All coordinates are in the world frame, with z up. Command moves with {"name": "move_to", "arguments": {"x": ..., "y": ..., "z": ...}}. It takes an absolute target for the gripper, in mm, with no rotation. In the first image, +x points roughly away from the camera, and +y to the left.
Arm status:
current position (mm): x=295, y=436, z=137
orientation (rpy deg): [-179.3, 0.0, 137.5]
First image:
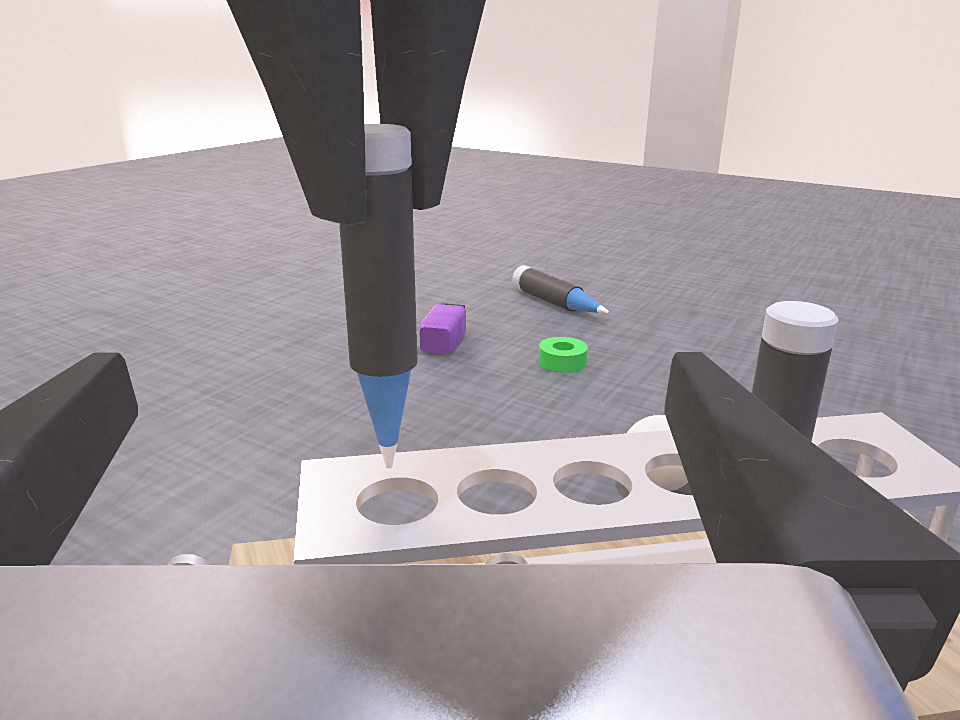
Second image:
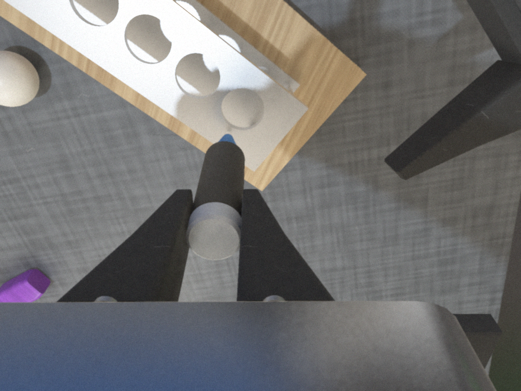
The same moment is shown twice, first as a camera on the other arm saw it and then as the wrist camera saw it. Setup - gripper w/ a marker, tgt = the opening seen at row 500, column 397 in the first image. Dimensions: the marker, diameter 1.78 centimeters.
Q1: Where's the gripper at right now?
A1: x=295, y=436, z=137
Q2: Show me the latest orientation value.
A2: [-179.3, 0.0, 137.5]
